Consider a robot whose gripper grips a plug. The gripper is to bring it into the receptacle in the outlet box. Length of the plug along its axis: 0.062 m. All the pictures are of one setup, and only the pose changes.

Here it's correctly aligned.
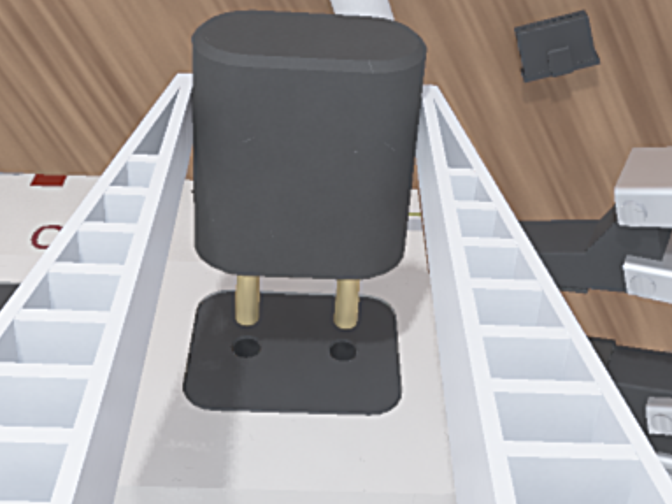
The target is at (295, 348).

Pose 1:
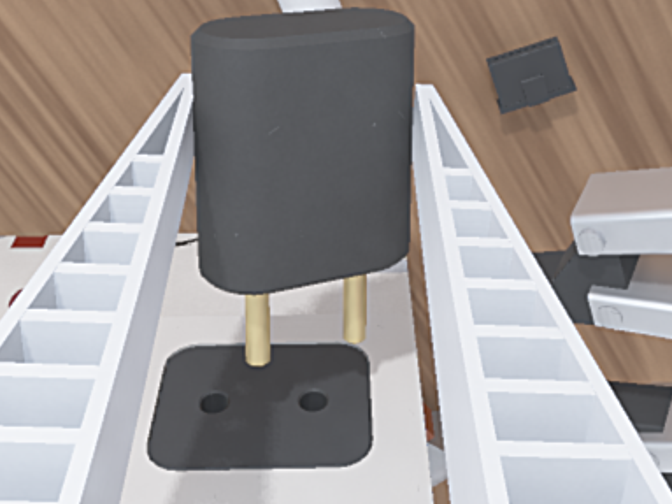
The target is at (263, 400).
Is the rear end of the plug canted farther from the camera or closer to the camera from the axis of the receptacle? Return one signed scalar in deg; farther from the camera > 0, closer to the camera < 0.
10

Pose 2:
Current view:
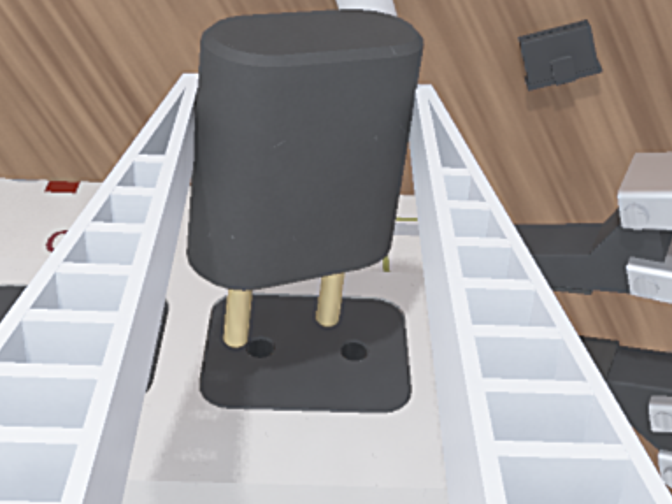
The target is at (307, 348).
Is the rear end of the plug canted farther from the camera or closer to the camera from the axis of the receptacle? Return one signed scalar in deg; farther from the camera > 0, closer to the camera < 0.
4

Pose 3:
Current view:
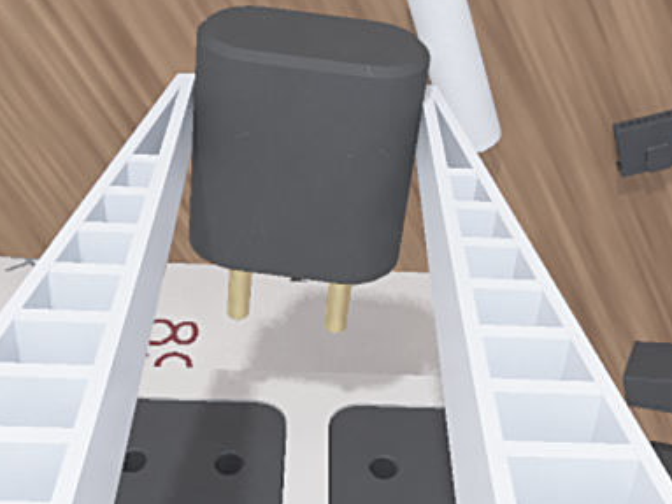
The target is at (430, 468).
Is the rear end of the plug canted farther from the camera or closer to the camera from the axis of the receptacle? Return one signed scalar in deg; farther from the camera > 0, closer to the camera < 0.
0

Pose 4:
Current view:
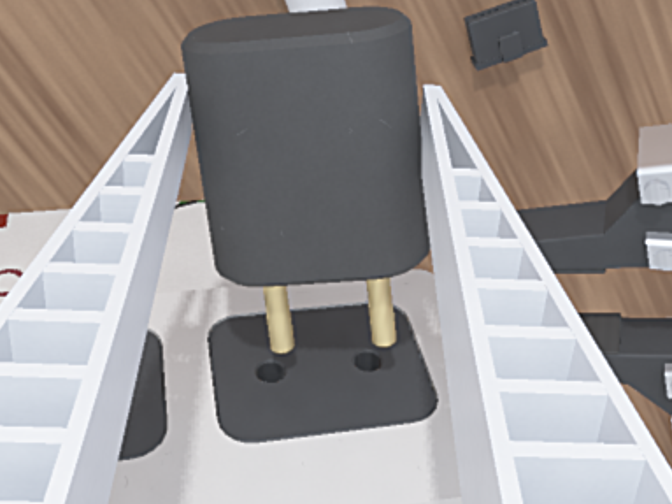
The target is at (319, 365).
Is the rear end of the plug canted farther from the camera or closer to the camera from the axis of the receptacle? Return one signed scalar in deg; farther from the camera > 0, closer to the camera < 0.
11

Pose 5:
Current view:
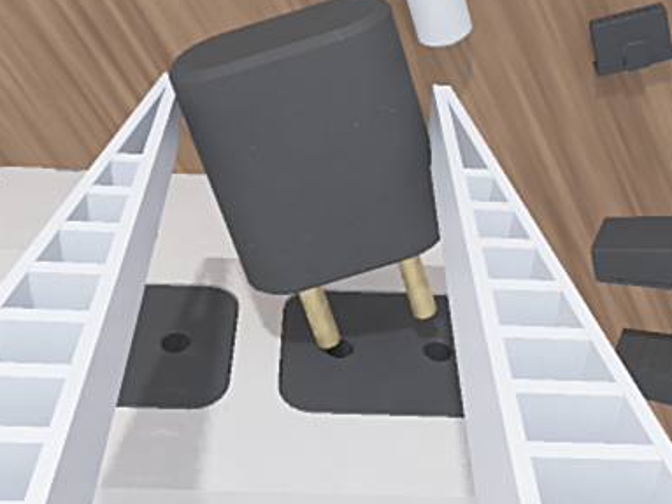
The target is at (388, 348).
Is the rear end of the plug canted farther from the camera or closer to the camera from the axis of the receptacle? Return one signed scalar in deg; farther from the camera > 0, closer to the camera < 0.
4

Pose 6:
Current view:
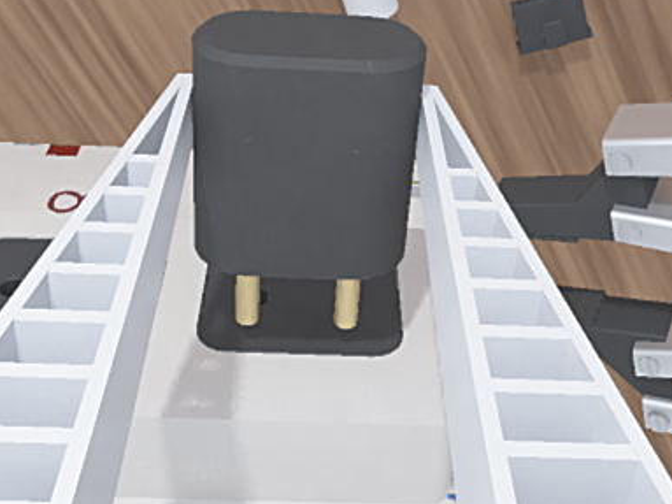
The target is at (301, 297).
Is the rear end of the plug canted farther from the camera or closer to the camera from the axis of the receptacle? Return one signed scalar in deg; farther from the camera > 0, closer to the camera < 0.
0
